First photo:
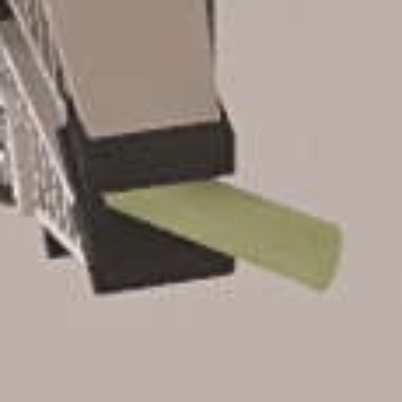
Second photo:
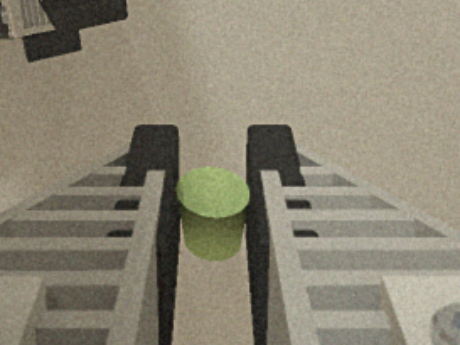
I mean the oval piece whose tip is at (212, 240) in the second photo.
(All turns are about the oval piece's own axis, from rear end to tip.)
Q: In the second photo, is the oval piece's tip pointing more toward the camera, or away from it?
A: away
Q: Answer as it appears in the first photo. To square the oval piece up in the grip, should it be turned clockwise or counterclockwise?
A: clockwise
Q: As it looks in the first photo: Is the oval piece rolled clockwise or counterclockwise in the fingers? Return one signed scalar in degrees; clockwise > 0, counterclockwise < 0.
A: -8
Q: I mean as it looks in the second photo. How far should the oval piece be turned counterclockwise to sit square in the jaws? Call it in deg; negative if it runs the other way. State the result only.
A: 8
